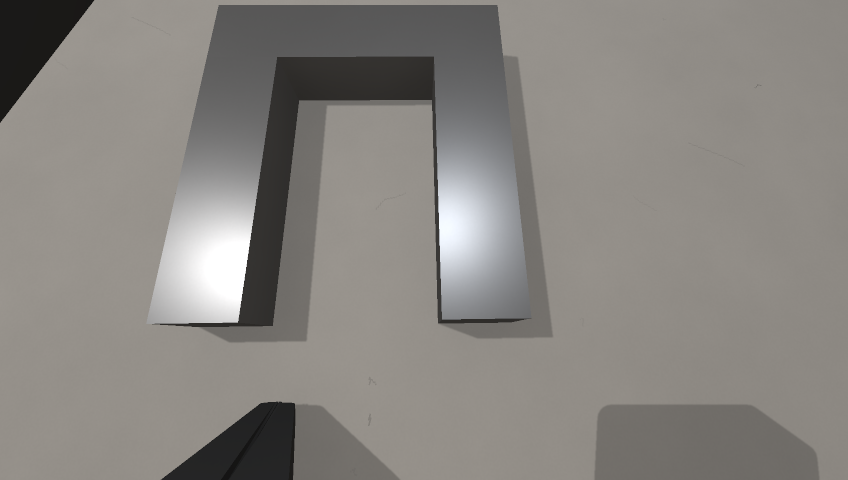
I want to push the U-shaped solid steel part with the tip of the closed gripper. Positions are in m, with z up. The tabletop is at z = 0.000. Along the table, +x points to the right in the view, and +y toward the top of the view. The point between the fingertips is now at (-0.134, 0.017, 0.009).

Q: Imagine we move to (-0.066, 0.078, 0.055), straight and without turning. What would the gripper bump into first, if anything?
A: Nothing
